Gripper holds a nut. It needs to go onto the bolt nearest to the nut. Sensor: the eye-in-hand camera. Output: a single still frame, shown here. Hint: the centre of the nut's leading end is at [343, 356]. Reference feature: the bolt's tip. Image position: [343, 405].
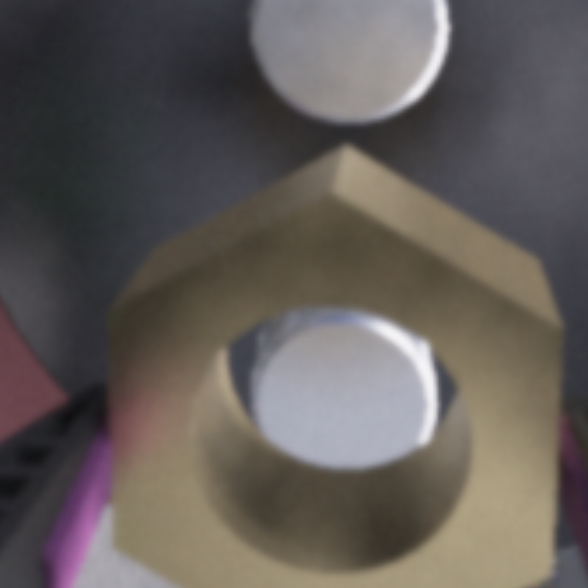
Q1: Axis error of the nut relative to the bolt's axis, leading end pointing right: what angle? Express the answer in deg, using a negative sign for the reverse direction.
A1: +3

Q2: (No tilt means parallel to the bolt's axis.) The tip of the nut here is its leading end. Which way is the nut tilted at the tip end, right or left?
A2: Right

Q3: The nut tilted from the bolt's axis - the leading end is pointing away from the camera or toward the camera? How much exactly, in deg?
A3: 0°

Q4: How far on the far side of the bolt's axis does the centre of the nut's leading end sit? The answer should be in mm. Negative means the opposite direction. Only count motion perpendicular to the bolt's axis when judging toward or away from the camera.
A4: -16.3

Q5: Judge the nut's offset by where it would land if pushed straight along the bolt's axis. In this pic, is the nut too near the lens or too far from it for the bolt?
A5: Too near
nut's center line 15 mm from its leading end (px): [333, 417]
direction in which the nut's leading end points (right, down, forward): [0.11, -0.18, 0.98]
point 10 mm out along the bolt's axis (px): [343, 440]
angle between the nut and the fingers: 3°
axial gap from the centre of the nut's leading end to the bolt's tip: 25.3 mm
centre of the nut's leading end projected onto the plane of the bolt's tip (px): [342, 281]
